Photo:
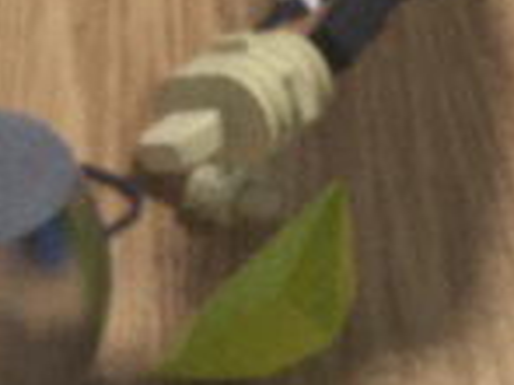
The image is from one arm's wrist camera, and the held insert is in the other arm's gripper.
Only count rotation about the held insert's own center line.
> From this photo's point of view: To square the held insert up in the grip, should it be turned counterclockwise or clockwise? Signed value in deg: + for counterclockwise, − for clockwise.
10
